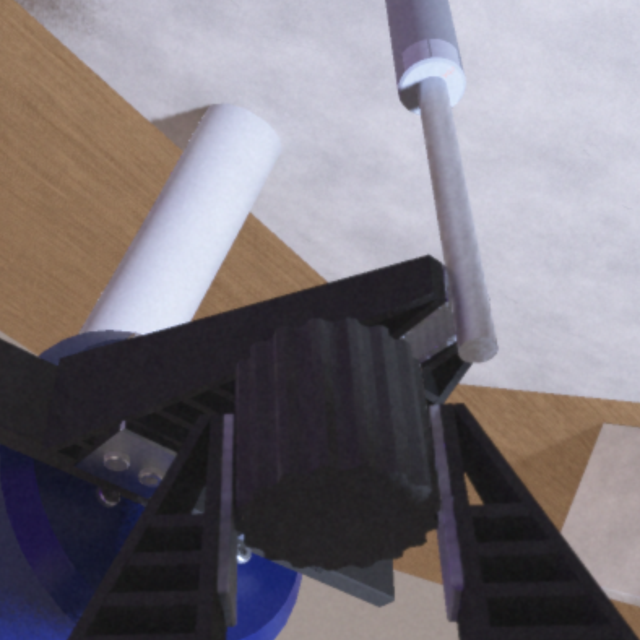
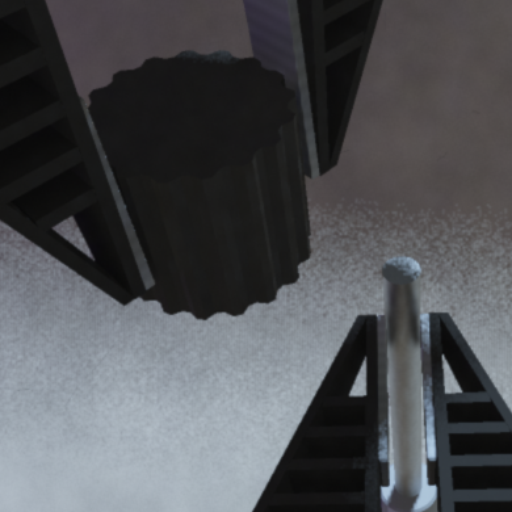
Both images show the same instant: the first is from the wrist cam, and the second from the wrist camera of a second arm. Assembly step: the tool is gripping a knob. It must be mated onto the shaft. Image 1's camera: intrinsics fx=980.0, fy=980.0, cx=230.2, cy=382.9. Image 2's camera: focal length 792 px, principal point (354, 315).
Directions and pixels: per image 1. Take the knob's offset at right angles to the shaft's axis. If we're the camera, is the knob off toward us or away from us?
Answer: toward us

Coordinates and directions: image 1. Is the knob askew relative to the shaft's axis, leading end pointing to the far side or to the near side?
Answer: Near side

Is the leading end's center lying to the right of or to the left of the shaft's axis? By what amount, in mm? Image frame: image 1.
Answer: Left, 22.1 mm

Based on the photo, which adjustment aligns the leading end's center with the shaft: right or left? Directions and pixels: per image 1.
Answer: Right
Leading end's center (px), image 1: (327, 379)
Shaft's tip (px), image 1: (478, 350)
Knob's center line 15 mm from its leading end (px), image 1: (333, 470)
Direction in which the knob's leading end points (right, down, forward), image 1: [0.00, -0.78, 0.62]
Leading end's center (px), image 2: (218, 248)
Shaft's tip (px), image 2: (401, 270)
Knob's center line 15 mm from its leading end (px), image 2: (198, 162)
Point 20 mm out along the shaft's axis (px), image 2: (397, 169)
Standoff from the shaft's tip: 14.3 mm
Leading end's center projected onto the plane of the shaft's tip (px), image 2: (237, 315)
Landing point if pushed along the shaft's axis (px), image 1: (323, 305)

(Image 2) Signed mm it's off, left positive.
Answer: 25.9 mm

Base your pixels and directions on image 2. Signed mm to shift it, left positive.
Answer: -25.9 mm
